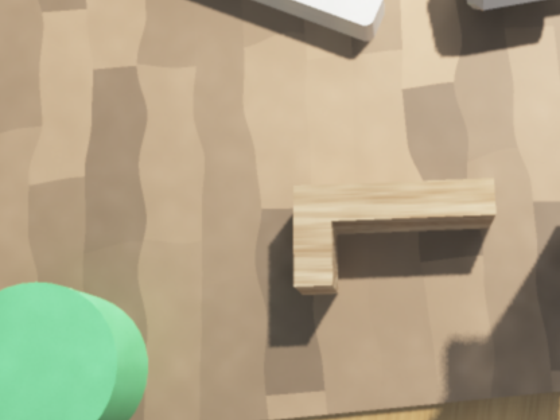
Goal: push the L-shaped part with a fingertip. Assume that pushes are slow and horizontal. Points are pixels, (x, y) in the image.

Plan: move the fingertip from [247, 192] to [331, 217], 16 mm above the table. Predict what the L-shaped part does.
It slides along with almost no turn.
